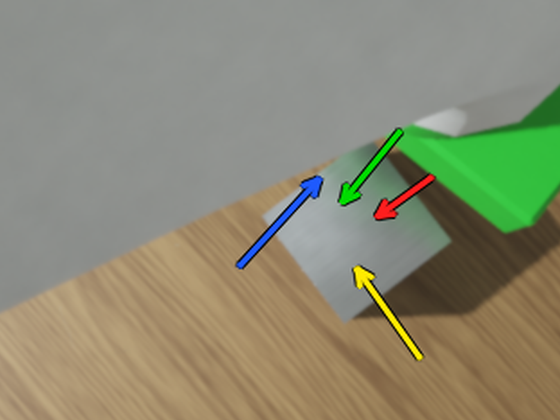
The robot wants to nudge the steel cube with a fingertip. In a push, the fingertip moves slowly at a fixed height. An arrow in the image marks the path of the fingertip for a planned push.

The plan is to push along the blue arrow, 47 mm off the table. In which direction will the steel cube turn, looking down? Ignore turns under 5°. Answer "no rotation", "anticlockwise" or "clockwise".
clockwise
